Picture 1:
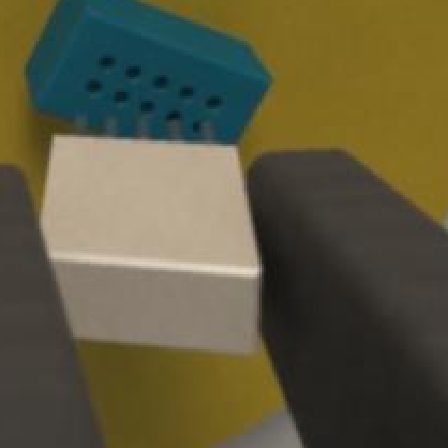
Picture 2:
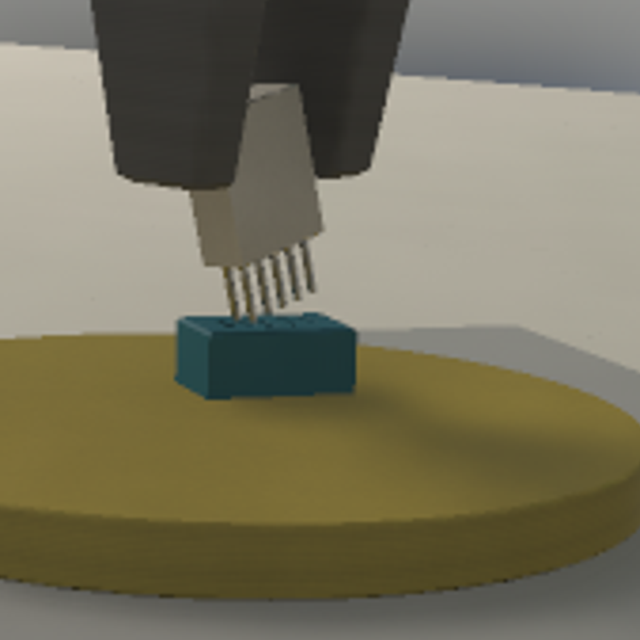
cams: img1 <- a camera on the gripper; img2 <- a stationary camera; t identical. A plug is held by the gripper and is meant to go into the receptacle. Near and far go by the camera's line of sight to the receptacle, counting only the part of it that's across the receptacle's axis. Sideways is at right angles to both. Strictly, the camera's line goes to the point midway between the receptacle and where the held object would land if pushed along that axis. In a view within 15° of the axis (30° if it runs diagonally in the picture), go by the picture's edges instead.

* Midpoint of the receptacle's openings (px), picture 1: (154, 96)
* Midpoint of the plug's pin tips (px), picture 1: (142, 137)
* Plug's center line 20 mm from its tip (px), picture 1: (144, 272)
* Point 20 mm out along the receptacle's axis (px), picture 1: (225, 243)
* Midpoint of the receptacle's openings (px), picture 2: (266, 322)
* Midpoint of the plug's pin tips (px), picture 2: (274, 306)
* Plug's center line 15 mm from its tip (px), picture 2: (251, 176)
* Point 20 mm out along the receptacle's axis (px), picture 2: (274, 145)
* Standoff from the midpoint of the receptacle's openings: 2.4 mm
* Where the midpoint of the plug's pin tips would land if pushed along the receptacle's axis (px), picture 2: (274, 326)
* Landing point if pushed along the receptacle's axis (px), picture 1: (135, 122)
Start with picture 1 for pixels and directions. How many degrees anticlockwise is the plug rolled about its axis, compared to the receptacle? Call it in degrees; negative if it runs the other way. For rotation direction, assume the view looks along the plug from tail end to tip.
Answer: +25
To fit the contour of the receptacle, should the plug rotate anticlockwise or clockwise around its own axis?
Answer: Clockwise
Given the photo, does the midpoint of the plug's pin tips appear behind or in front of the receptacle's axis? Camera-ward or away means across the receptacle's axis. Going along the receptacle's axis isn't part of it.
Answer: Behind
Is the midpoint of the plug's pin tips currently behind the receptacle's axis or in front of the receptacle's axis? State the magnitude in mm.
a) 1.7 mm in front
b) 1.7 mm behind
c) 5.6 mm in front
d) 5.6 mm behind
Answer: b
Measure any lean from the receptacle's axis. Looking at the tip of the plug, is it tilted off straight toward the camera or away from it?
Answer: Away
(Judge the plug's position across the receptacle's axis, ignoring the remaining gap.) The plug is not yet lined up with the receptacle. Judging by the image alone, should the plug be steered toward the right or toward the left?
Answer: Toward the right
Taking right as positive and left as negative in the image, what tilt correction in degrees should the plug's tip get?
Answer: -9°
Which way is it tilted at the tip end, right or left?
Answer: right
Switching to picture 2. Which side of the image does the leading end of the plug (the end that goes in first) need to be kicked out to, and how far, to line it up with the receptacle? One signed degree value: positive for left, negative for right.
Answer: 12°
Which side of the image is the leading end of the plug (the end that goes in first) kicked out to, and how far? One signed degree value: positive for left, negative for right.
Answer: -12°
